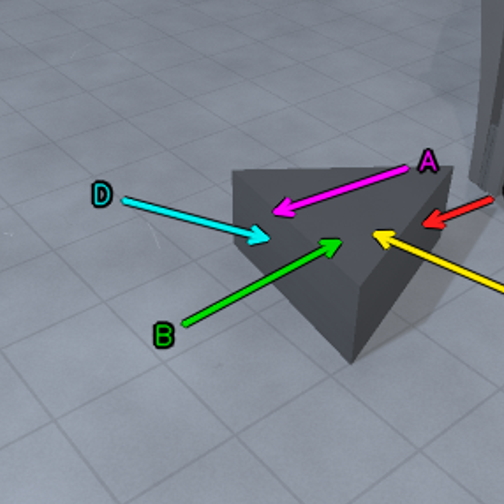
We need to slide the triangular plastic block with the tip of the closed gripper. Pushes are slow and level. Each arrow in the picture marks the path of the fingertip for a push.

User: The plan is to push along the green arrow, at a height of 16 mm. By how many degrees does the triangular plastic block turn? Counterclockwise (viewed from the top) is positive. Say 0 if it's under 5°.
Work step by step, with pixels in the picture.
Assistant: The push goes from (184, 324) to (337, 242).
In the picture, it goes mostly right.
The center of mass is at (345, 240).
The push's line passes through the center of mass.
Pushing right, through the center of mass, slides it with almost no turn.
Answer: 0
